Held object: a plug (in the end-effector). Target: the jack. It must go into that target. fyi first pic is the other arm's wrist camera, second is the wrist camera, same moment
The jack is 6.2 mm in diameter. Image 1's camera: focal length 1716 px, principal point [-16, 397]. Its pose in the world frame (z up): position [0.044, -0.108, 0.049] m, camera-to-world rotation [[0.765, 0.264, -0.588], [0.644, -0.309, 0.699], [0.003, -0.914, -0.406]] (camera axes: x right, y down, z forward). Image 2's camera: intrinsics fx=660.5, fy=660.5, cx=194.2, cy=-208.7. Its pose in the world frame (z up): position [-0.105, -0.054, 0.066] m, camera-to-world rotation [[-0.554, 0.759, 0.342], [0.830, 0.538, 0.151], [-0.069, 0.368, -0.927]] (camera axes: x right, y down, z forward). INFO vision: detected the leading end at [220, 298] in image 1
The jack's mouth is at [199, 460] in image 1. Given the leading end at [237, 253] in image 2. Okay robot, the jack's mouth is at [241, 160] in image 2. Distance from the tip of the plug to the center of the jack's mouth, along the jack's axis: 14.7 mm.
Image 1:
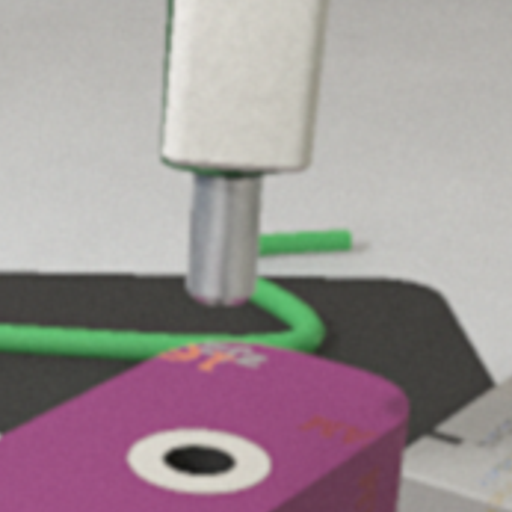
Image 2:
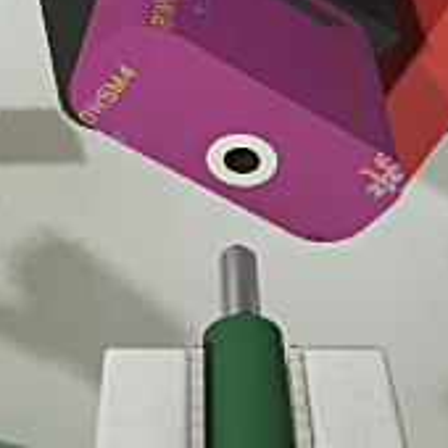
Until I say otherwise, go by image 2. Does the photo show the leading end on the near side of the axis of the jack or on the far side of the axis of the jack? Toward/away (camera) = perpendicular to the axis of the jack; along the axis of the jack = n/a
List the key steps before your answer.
Image 2: leading end at [237, 253], jack at [241, 160]
Image 1: leading end at [220, 298], jack at [199, 460]
Let g be the gap along the axis, d the offset away from image 2's camera, and s the offset to the right in image 2
s ≈ -0.6 mm
In image 2 it looks 11.9 mm out along the axis: 0.77 g + 0.63 d = 11.9
In image 1 it looks 0.9 mm across the axis (right is positive): 1.0 d - 0.05 s = 0.9
Solving: g = 14.7 mm, d = 0.9 mm
Answer: Far side

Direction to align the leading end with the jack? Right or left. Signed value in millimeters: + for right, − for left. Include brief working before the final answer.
Leading end at [237, 253], jack at [241, 160]
Gap along the axis ≈ 14.7 mm
Pushed straight in, it lands at [238, 164]
Its miss has a component of 3.6 px left
Scale that way ≈ 6.03 px/mm
Offset = 3.6 / 6.03 = 0.6 mm
Answer: 0.6

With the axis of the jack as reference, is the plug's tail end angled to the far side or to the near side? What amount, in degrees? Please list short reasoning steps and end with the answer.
Leading end at [237, 253]
20 mm back along its center line: [248, 425]
If it were straight, that would be at [235, 425]
The difference has a component of 0.1 px to the near side
At about 4.89 px/mm, that's 0.1 / 4.89 = 0.0 mm
Its tail end leans asin(0.0 / 20) = 0° that way
Answer: 0°

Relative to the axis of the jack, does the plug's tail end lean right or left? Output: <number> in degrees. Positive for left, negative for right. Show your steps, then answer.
Leading end at [237, 253]
20 mm back along its center line: [248, 425]
If it were straight, that would be at [235, 425]
The difference has a component of 12.3 px right
At about 8.51 px/mm, that's 12.3 / 8.51 = 1.4 mm
Its tail end leans asin(1.4 / 20) = 4° that way, so its leading end points left
Answer: -4
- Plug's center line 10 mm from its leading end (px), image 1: [227, 174]
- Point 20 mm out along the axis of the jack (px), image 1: [212, 231]
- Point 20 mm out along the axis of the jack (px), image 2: [241, 288]
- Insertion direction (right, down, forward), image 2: [0.07, -0.37, 0.93]
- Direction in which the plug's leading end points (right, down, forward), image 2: [0.00, -0.37, 0.93]
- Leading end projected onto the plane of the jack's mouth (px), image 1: [210, 464]

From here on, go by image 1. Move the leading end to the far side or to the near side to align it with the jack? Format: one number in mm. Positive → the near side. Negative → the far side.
-0.5
